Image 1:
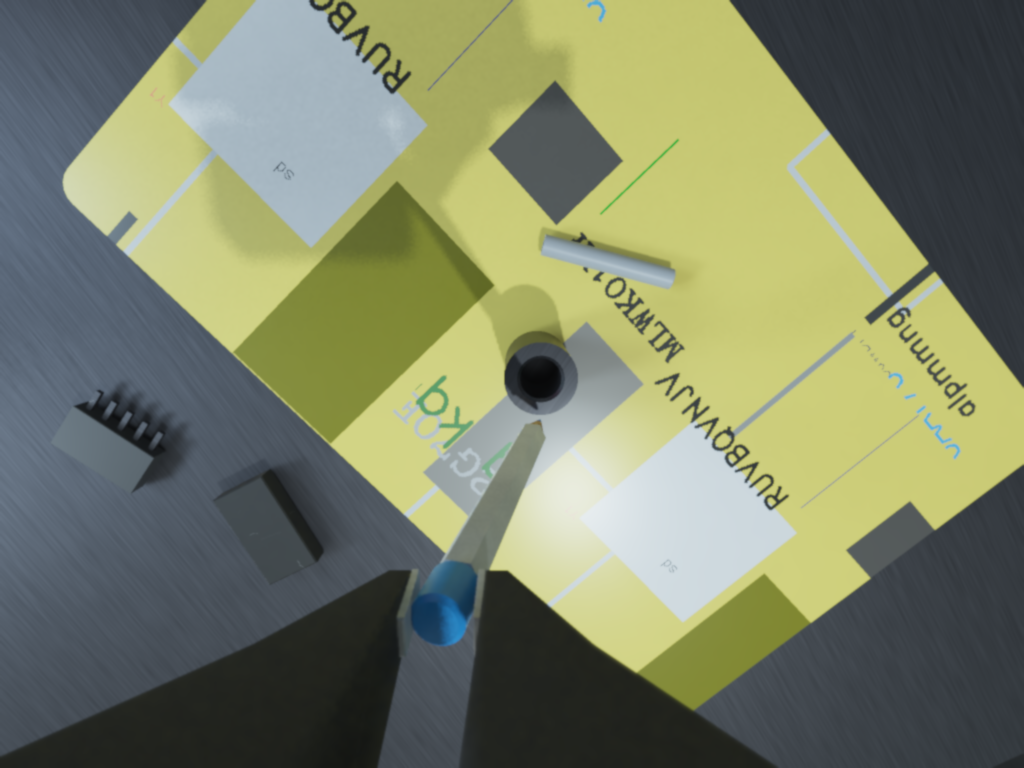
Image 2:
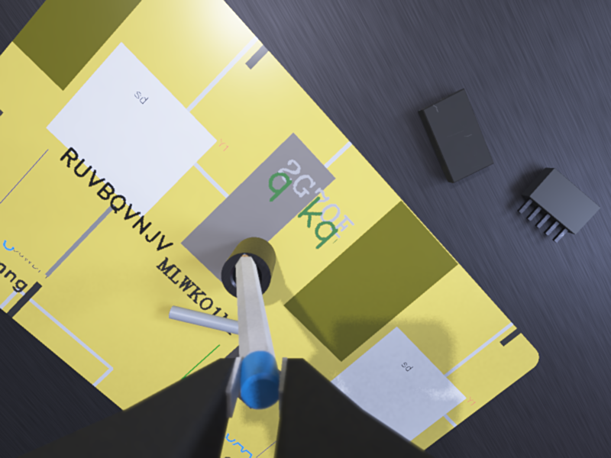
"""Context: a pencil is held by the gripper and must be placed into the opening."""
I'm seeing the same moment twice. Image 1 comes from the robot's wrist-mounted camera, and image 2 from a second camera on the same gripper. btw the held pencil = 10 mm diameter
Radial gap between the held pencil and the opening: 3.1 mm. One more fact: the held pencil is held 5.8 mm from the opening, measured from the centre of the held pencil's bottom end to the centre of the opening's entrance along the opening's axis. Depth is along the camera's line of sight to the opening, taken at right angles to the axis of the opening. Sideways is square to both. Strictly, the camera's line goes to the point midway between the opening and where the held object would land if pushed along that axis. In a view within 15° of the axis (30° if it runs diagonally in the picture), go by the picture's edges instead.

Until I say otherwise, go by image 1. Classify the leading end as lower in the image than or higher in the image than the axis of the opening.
Lower
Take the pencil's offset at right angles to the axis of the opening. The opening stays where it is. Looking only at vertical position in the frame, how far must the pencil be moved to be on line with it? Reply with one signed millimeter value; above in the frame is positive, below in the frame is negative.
+15.0 mm
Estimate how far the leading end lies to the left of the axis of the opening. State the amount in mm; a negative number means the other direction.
0.6
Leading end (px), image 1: (539,420)
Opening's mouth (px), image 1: (540,379)
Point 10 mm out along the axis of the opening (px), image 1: (542,384)
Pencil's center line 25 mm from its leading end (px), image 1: (529,440)
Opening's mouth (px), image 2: (246,276)
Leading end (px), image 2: (244,254)
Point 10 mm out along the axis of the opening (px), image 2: (243,282)
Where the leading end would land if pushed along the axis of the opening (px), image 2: (246,251)
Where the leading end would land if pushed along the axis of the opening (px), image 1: (539,416)
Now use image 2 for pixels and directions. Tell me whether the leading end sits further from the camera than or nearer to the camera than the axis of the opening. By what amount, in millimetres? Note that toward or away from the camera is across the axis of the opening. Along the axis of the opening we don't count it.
13.5 mm nearer
